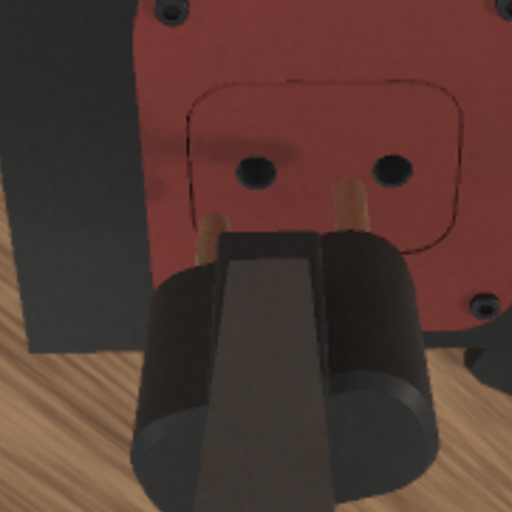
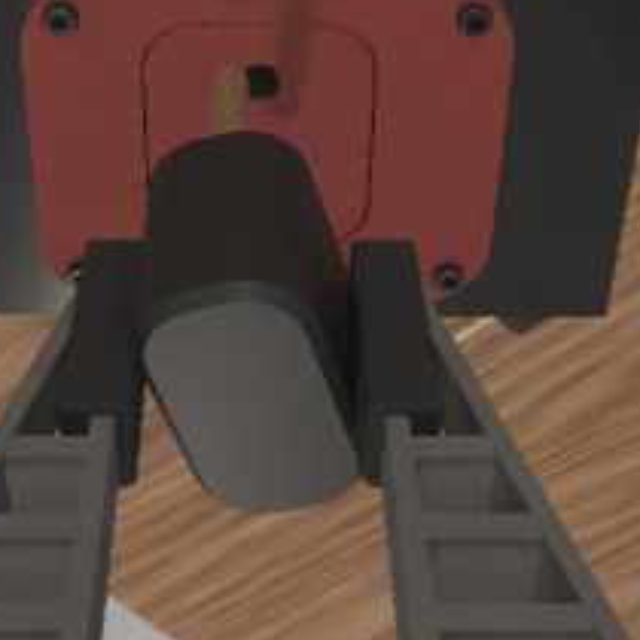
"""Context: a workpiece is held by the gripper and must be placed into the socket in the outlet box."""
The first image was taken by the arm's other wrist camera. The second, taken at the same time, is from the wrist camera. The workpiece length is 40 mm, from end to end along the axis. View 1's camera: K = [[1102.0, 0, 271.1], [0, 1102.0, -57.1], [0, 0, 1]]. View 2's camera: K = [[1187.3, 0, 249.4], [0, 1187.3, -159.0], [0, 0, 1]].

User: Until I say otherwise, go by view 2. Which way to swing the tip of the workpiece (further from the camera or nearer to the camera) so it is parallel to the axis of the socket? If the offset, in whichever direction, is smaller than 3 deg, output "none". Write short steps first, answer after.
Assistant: Tip at (253, 135)
30 mm back along its center line: (253, 328)
If it were straight, that would be at (252, 328)
The difference has a component of 0.1 px nearer to the camera
At about 6.95 px/mm, that's 0.1 / 6.95 = 0.0 mm
Its tail end leans asin(0.0 / 30) = 0° that way
Answer: none

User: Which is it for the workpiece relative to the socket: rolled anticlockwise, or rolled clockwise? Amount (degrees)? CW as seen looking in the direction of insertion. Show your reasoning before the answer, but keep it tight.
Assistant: Across its tip, its midline runs from (237, 139) to (269, 131)
Matched to the socket, that would run from (236, 135) to (269, 135)
So it's rolled about 17° anticlockwise
Answer: anticlockwise, 17 deg

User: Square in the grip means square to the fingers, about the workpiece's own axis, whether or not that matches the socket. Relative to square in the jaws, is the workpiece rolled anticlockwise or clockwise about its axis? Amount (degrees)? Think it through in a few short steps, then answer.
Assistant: Across its tip, its midline runs from (237, 139) to (269, 131)
Square in the fingers, that would run from (236, 135) to (269, 135)
So it's rolled about 17° anticlockwise
Answer: anticlockwise, 17 deg

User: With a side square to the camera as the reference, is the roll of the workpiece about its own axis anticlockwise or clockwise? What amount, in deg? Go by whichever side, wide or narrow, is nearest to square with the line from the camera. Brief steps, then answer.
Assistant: Across its tip, its midline runs from (237, 139) to (269, 131)
Square to the camera, that would run from (236, 135) to (269, 135)
So it's rolled about 17° anticlockwise
Answer: anticlockwise, 17 deg

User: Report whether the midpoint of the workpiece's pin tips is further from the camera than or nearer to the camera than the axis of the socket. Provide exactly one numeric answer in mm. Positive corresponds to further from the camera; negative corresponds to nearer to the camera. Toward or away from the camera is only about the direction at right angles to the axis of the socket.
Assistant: -6.0

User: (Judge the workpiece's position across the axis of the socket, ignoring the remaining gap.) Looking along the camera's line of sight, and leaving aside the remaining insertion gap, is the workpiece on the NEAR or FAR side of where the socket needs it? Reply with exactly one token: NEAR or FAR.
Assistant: NEAR

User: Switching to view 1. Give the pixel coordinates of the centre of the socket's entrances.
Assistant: (324, 172)

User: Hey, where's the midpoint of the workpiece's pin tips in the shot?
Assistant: (281, 206)

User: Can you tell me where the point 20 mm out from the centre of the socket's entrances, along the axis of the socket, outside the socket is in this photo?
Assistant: (331, 274)

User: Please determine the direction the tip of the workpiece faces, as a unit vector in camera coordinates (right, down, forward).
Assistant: [0.00, -0.44, 0.90]

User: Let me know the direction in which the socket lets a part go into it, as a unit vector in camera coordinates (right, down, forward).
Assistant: [0.00, -0.45, 0.90]

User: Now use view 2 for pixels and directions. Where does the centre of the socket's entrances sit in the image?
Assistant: (258, 140)

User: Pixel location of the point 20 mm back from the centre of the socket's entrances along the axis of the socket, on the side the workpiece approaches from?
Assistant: (258, 254)

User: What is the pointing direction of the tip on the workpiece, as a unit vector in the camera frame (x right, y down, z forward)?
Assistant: [0.00, -0.44, 0.90]

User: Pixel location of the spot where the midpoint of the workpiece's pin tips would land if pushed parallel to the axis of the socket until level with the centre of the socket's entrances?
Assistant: (253, 104)

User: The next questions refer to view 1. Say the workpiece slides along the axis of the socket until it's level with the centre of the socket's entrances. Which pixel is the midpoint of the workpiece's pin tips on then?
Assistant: (280, 177)
